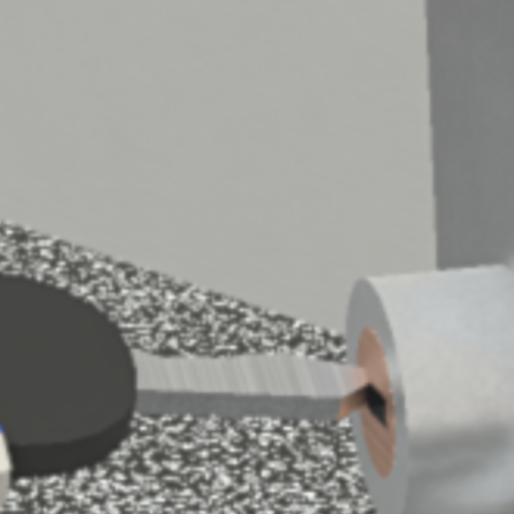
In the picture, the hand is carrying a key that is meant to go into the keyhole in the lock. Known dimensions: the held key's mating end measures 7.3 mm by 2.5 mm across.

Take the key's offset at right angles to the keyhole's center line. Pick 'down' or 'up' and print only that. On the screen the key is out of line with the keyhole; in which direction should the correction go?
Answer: down
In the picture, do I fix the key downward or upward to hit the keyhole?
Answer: Fix it downward in the picture.
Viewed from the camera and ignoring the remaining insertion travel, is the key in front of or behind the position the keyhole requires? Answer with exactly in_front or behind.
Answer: behind
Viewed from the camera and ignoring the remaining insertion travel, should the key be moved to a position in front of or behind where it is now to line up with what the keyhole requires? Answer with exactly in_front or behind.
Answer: in_front
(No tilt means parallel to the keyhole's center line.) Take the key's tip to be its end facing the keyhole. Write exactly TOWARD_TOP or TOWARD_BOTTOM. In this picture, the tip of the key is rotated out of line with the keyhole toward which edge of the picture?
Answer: TOWARD_BOTTOM
